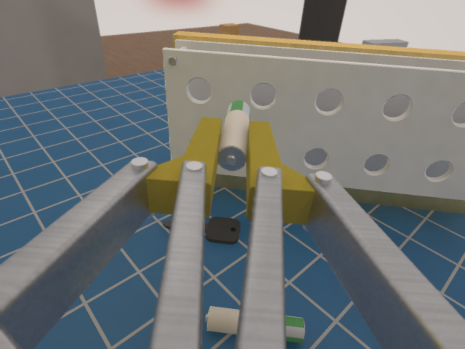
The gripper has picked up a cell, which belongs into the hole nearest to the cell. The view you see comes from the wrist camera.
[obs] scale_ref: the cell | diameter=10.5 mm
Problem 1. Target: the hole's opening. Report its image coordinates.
(263, 96)
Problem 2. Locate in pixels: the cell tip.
(238, 110)
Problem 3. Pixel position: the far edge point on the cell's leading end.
(237, 120)
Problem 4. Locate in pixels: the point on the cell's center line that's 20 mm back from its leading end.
(236, 129)
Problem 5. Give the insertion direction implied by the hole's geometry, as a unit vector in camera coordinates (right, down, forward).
[0.12, -0.55, 0.83]
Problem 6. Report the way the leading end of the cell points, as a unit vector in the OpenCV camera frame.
[0.08, -0.56, 0.83]
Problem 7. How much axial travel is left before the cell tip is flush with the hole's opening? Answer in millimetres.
27.7 mm
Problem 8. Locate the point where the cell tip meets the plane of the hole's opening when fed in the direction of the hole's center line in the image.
(244, 91)
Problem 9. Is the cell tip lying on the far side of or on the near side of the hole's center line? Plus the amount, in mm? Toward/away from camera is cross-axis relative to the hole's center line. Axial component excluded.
0.9 mm to the near side
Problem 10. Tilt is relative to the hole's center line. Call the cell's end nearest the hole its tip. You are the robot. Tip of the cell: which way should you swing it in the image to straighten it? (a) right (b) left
a
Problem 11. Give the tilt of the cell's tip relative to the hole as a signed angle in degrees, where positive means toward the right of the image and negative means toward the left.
-3°
